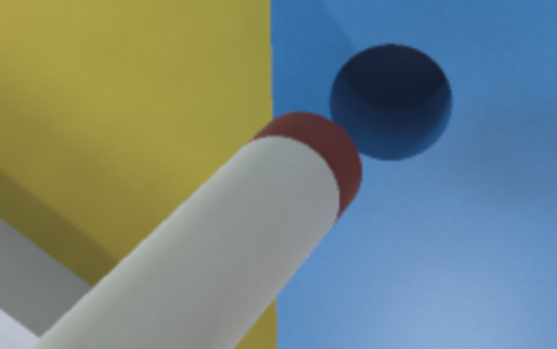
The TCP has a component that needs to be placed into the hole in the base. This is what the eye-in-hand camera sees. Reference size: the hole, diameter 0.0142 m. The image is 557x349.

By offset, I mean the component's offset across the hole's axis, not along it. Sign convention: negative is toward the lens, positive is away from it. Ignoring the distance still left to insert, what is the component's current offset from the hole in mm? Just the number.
5.5
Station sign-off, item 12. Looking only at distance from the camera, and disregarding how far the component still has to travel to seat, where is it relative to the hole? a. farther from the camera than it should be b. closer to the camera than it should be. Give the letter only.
a
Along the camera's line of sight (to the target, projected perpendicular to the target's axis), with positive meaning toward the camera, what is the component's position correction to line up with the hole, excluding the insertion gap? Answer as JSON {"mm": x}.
{"mm": 5.5}
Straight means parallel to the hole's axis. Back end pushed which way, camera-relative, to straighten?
Toward the camera.
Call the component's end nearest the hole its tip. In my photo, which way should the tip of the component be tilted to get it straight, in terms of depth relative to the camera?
Away from the camera
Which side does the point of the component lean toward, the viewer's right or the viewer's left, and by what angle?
The viewer's right, 13°
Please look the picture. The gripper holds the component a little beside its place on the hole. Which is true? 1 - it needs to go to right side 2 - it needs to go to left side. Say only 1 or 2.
1
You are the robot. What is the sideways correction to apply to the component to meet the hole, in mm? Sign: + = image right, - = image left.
+7.5 mm
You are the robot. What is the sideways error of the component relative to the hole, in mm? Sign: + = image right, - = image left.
-7.5 mm
